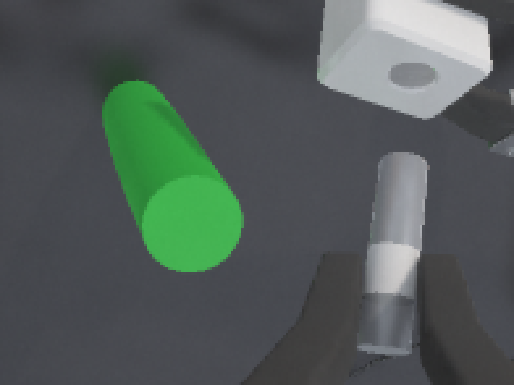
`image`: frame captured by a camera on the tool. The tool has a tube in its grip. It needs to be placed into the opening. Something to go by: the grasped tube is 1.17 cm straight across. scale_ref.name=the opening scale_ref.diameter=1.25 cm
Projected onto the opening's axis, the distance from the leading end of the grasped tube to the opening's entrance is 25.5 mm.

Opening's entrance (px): (412, 77)
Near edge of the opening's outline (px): (412, 64)
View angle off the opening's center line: 55°
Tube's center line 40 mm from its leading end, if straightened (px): (403, 325)
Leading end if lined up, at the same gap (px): (412, 164)
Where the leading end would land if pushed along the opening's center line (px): (404, 75)
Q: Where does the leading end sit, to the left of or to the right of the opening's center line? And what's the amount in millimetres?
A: Left, 1.9 mm
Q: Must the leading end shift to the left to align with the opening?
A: No
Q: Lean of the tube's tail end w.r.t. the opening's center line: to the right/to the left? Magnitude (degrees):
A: Left, 5°
